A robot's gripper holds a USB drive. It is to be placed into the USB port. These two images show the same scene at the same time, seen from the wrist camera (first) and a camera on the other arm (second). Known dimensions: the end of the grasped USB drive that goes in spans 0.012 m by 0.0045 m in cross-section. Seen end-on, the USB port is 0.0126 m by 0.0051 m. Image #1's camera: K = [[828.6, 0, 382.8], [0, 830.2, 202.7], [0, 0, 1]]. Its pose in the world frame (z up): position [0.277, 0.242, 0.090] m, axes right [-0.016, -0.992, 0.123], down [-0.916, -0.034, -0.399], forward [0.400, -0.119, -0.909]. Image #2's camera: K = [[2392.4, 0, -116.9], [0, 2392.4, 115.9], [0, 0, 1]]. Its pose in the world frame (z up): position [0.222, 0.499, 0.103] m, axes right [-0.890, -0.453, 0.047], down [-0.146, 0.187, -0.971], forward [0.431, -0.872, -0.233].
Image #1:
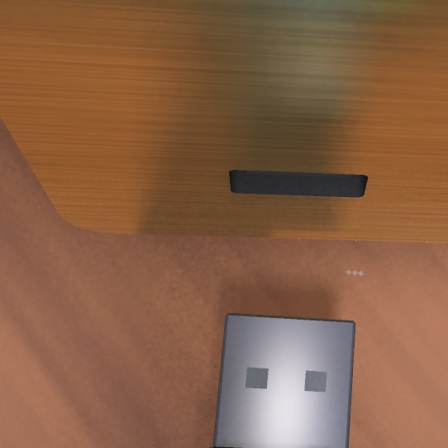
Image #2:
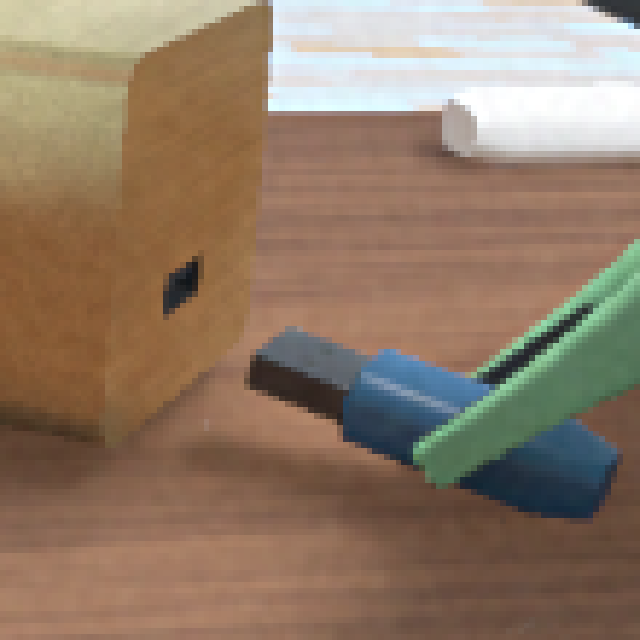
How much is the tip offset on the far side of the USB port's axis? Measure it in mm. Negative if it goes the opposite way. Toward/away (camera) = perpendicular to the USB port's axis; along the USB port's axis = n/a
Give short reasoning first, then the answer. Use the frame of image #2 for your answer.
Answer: Image #2: tip at (266, 355), USB port at (182, 285)
Image #1: tip at (291, 319), USB port at (298, 184)
Let g be the gap along the axis, d the offset away from image #2's camera, and s the offset downward in image #2
s ≈ 6.1 mm
In image #2 it looks 11.1 mm out along the axis: 0.95 g + 0.31 d = 11.1
In image #1 it looks -0.3 mm across the axis (right is positive): 0.94 d - 0.34 s = -0.3
Solving: g = 11.1 mm, d = 1.9 mm
So: +1.9
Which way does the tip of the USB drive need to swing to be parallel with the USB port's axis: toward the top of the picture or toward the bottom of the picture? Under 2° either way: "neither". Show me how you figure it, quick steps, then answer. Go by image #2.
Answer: Tip at (266, 355)
30 mm back along its center line: (513, 451)
If it were straight, that would be at (525, 406)
The difference has a component of 46.2 px toward the bottom of the picture
At about 9.0 px/mm, that's 46.2 / 9.0 = 5.1 mm
Its rear end leans asin(5.1 / 30) = 10° that way, so its tip points toward the top of the picture
So: down
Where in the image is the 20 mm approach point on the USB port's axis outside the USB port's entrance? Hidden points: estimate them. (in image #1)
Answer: (292, 402)
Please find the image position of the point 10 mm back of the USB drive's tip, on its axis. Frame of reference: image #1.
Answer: (282, 428)
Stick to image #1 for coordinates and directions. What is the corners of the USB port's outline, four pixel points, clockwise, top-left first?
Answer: (228, 169), (368, 175), (363, 197), (230, 193)
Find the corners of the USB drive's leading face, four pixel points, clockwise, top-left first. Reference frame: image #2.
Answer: (252, 351), (289, 324), (280, 358), (243, 387)
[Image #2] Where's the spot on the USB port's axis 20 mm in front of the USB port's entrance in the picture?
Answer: (346, 316)
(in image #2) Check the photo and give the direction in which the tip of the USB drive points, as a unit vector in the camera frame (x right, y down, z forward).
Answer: [-0.85, -0.31, 0.43]
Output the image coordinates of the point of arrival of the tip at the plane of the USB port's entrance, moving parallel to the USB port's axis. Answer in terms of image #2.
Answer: (177, 337)
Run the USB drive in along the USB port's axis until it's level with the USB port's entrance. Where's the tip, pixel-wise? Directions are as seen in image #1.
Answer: (294, 211)
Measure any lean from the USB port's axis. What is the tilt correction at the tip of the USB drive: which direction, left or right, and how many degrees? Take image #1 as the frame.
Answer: Left, 3°
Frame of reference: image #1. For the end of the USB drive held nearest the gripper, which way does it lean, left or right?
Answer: left
